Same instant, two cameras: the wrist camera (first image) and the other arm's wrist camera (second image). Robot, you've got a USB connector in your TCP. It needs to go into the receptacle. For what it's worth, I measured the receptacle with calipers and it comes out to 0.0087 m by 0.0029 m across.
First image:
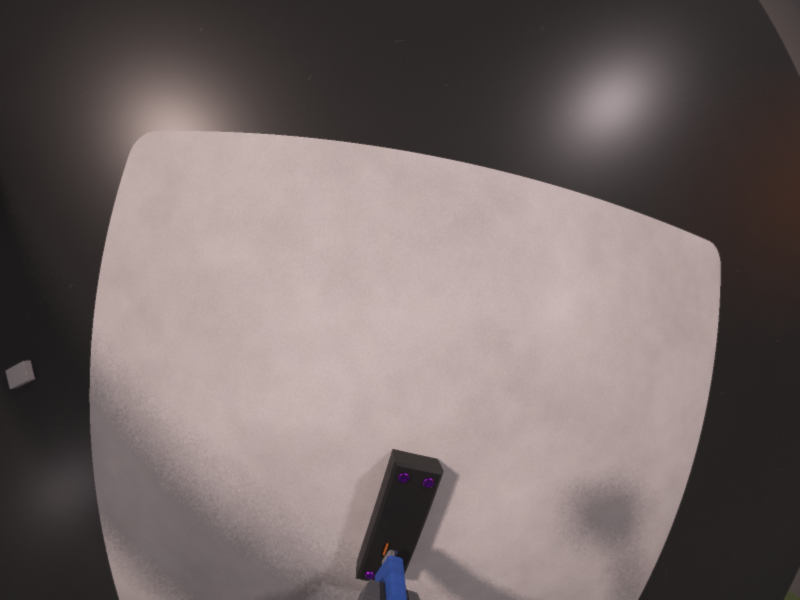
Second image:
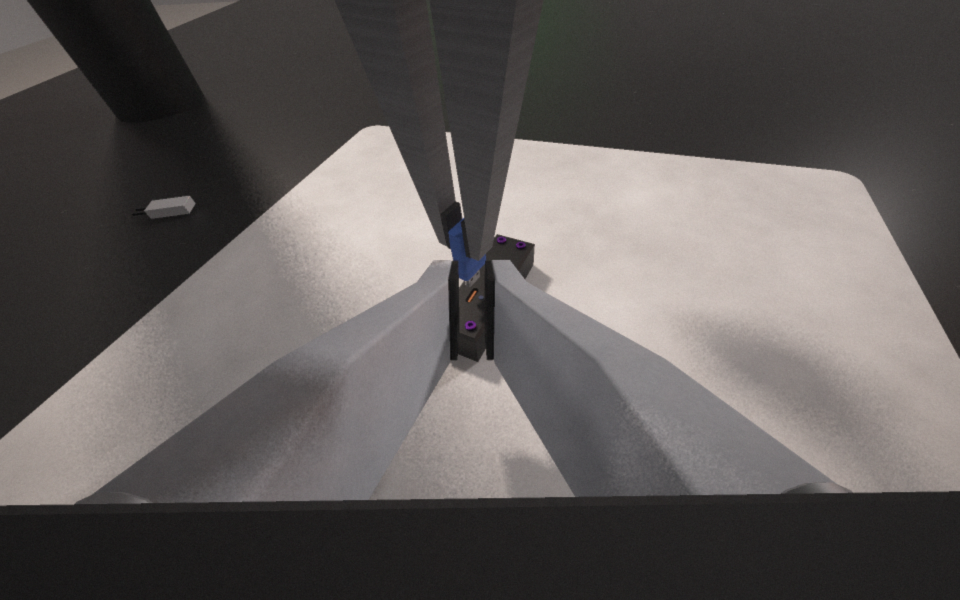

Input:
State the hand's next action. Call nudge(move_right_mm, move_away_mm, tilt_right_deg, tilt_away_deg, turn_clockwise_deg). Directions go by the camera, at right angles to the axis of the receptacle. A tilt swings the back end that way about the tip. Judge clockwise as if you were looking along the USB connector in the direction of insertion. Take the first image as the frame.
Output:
nudge(-0.7, 1.8, 1, -2, -10)
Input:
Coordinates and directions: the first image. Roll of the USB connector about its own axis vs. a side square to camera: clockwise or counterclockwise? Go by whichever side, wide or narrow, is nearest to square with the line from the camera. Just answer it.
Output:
clockwise
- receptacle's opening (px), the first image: (385, 550)
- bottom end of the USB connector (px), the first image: (388, 556)
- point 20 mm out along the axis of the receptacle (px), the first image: (388, 580)
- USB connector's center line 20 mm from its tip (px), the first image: (390, 589)
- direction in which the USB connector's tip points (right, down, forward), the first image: [-0.07, 0.00, 1.00]
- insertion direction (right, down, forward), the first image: [-0.08, 0.04, 1.00]
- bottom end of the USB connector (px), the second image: (473, 280)
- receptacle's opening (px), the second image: (472, 295)
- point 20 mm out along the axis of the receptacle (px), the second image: (468, 260)
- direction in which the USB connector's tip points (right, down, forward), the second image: [0.08, 0.63, 0.77]
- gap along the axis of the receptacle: 0.69 cm
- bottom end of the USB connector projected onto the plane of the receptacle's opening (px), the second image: (474, 292)
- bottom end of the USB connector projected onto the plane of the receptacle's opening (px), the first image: (387, 547)
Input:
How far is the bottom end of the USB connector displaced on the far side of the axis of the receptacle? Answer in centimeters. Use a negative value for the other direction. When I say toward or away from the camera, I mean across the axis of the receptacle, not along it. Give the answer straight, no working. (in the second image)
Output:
+0.16
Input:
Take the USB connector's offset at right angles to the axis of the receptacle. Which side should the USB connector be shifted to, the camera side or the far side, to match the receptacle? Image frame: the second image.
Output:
The camera side, 1.6 mm.
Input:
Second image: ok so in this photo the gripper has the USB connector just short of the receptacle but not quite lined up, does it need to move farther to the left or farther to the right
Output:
farther to the left
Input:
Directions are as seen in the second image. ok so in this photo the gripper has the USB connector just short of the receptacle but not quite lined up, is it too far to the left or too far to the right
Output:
too far to the right
